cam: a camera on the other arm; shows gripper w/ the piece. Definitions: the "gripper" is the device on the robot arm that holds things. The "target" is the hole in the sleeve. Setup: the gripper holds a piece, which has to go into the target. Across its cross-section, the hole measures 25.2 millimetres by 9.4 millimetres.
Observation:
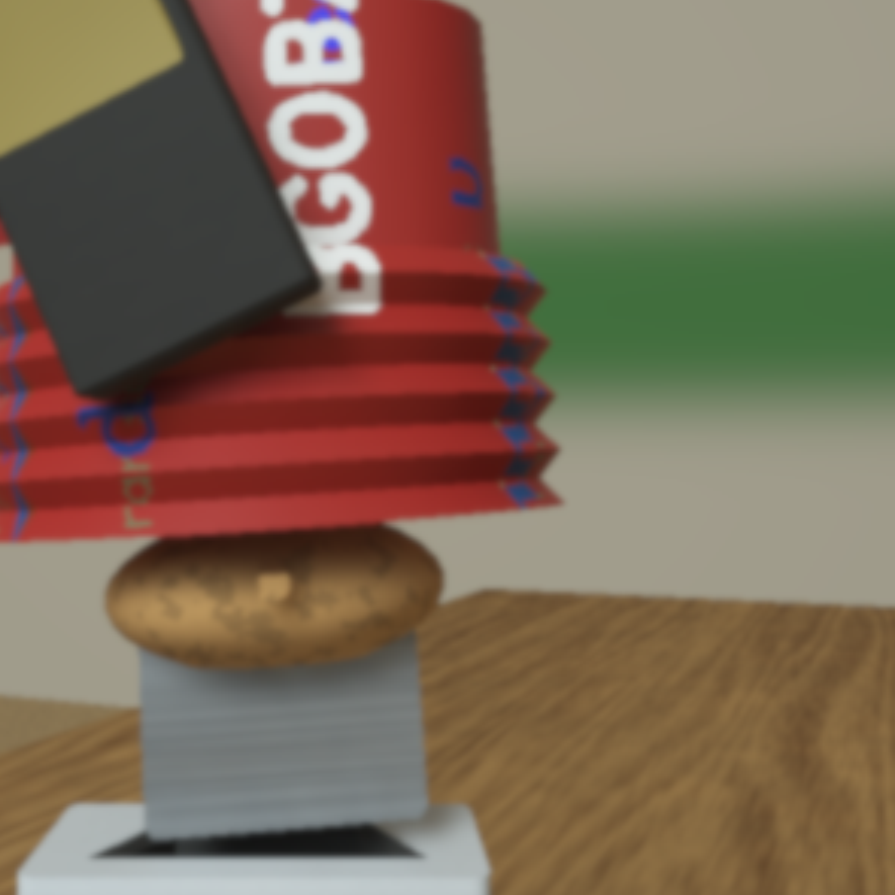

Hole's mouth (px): (262, 837)
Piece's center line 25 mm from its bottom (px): (273, 525)
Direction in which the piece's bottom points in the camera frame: [0.06, 0.98, -0.16]
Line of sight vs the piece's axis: 76°
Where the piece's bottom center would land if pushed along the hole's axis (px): (287, 836)
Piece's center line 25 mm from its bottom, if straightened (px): (289, 525)
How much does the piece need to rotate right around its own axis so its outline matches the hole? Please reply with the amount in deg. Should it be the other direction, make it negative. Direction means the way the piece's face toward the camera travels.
-3
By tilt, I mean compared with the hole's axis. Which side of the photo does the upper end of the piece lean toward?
The left.
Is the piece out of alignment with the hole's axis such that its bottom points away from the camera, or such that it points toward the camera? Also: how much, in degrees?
Toward, 2°
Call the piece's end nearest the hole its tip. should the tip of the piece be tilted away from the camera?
yes
